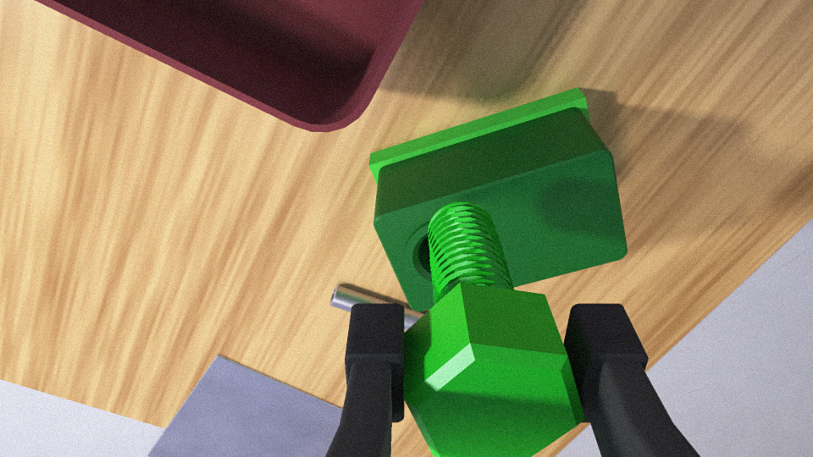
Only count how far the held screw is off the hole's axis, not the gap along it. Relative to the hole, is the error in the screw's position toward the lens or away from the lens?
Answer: Toward the lens

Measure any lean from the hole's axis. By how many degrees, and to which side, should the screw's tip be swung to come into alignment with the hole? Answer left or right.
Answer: 2 degrees, right

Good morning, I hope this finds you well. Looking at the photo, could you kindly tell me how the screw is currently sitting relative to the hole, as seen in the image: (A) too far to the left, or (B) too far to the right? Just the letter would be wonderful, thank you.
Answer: B

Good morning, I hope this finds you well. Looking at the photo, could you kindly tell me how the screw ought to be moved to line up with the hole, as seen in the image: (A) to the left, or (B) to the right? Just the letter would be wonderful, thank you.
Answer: A
